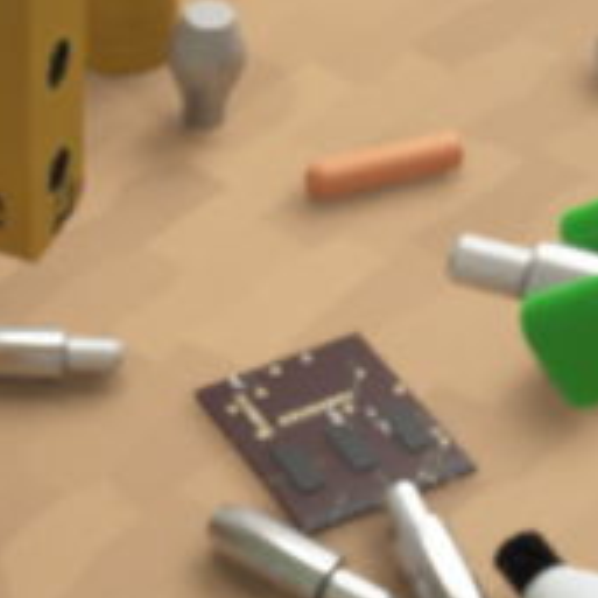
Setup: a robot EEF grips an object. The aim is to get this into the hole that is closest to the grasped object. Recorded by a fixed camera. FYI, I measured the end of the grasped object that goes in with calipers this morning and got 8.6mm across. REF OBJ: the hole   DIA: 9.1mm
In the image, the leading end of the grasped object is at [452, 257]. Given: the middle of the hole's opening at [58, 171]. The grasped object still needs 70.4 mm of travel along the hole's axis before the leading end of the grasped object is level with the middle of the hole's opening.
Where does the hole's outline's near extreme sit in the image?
[50, 168]

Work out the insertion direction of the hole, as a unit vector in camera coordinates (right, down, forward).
[-0.90, -0.31, 0.31]

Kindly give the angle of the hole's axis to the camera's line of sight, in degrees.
71°

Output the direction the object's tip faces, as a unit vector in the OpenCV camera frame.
[-0.89, -0.30, 0.34]

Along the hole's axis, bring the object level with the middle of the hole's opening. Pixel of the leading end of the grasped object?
[68, 150]

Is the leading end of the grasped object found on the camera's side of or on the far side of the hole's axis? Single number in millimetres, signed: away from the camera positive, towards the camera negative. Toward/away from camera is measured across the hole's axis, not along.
2

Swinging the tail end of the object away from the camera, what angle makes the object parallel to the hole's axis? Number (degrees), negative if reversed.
2

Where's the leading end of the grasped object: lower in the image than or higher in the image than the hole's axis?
Higher

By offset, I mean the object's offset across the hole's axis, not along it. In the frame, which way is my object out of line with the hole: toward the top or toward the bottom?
top
